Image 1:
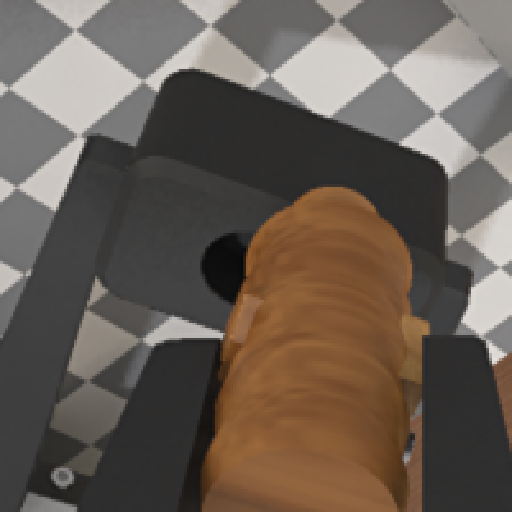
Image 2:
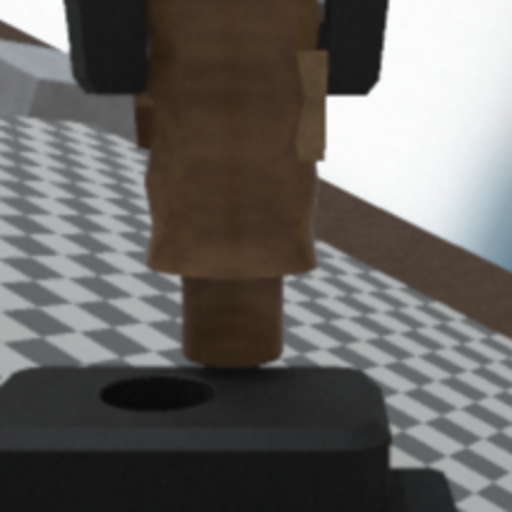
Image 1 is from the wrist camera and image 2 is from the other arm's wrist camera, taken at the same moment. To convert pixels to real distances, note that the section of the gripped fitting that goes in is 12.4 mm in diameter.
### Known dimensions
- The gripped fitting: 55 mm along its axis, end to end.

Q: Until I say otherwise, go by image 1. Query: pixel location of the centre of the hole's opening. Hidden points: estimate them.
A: [249, 271]
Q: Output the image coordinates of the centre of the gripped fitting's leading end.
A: [334, 225]
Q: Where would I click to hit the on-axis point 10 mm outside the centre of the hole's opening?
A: [238, 317]
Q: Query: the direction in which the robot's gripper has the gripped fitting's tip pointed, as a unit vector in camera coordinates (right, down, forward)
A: [0.01, -0.54, 0.84]
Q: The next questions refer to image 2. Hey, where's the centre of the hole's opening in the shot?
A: [158, 392]
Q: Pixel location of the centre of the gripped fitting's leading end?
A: [232, 356]
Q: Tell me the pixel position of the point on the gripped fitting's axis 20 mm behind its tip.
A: [232, 189]
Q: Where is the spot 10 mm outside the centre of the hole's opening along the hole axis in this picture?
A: [154, 305]
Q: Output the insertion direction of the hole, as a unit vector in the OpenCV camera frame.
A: [0.00, 0.95, 0.33]
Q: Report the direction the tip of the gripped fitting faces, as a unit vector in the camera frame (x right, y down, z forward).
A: [-0.01, 0.97, 0.26]
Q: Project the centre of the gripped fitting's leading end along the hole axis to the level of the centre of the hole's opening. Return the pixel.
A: [232, 360]
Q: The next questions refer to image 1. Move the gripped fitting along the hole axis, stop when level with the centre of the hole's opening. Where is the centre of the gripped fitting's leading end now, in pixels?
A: [334, 223]
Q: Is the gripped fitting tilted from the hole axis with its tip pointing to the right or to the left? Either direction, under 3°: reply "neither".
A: neither
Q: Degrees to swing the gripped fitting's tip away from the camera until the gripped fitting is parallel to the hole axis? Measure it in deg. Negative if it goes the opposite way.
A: -4
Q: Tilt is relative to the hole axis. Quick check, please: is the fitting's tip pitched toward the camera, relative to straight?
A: No
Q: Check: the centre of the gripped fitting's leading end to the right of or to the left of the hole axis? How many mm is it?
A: right, 9.8 mm
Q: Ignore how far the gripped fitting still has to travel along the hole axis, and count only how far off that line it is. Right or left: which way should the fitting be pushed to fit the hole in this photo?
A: It should be pushed to the left.
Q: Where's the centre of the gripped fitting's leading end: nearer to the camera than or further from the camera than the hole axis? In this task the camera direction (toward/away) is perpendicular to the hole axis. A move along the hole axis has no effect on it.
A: nearer
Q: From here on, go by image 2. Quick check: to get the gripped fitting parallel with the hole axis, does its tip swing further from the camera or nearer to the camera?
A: further
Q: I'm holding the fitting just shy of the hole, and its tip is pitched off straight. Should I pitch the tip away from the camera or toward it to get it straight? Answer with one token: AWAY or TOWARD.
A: AWAY
